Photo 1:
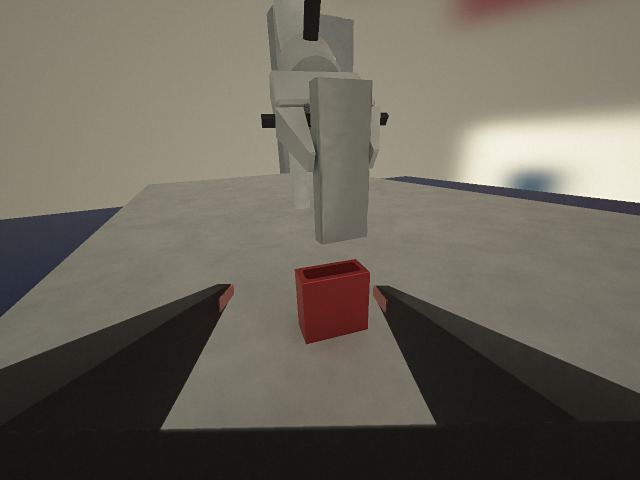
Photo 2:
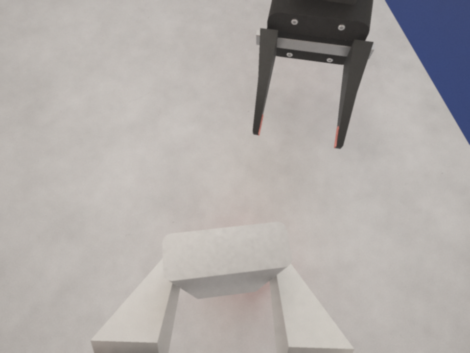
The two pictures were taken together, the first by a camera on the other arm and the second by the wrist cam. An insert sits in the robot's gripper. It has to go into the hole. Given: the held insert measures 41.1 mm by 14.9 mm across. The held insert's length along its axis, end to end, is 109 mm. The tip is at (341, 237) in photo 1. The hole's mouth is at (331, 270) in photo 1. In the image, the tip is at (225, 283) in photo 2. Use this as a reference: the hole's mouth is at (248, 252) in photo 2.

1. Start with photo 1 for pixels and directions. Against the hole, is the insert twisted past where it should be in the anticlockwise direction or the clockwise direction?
anticlockwise
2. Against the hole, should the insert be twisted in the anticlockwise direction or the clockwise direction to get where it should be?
clockwise
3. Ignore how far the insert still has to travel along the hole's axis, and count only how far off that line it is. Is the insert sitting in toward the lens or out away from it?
out
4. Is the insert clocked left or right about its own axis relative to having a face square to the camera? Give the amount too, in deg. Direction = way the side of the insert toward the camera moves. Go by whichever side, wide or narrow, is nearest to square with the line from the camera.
Right, 27 degrees
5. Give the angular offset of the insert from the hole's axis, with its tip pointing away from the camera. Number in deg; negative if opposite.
0
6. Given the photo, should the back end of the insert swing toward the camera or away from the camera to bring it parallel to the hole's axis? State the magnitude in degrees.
0 degrees
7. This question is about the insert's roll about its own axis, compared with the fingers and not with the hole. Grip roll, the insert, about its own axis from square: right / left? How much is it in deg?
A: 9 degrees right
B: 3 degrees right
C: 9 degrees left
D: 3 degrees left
A
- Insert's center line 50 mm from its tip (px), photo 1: (341, 173)
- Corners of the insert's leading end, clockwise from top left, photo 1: (314, 238), (359, 231), (368, 236), (321, 244)
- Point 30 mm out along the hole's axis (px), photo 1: (330, 231)
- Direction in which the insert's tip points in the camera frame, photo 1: [0.04, 0.93, 0.36]
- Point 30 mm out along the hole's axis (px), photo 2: (251, 243)
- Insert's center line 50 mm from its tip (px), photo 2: (226, 273)
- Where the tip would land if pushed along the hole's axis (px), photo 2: (225, 285)
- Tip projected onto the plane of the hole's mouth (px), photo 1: (341, 255)
